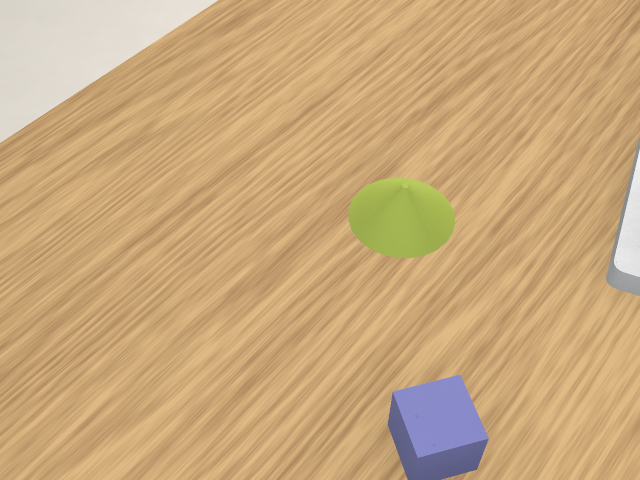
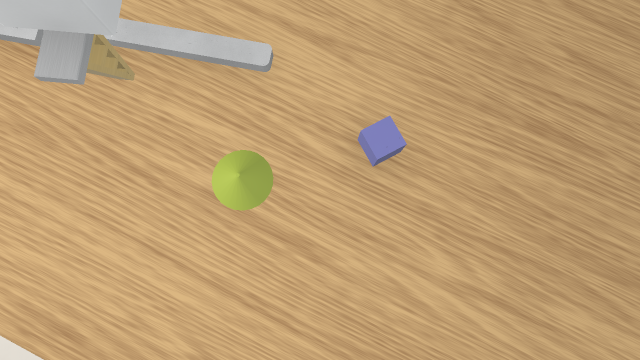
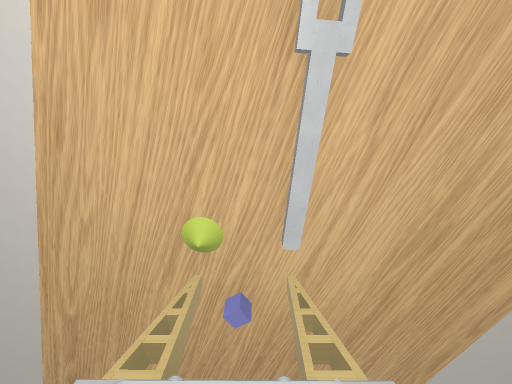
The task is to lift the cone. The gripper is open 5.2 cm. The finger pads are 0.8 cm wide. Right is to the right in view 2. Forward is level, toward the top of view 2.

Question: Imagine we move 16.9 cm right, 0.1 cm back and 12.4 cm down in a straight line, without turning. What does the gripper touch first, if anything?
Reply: The cube
